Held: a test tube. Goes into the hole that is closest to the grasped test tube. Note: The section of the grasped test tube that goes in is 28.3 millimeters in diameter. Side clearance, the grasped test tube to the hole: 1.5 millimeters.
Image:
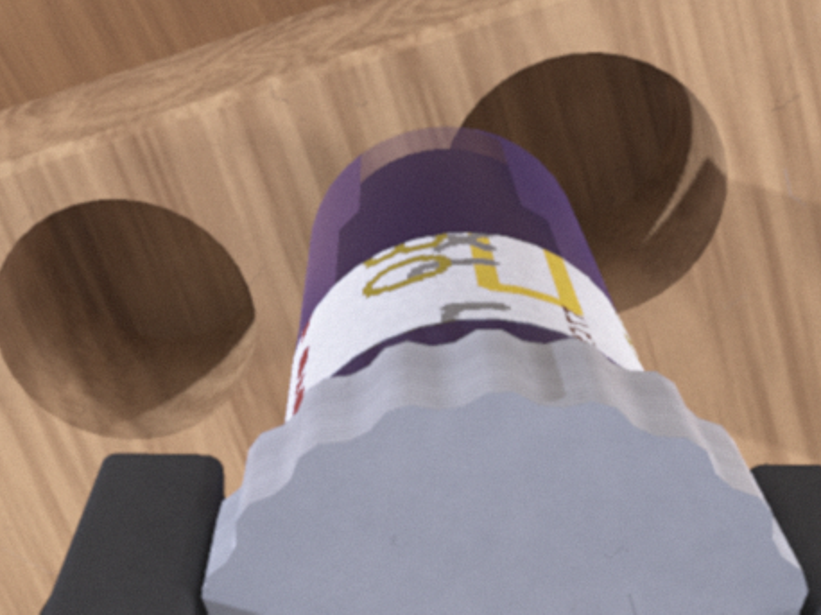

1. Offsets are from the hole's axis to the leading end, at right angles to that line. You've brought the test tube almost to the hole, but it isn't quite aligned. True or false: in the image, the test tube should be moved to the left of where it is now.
False
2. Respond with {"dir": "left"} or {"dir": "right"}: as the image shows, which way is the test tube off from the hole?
{"dir": "left"}
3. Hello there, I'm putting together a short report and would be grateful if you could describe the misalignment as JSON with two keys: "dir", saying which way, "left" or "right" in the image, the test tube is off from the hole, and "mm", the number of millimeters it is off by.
{"dir": "left", "mm": 16}
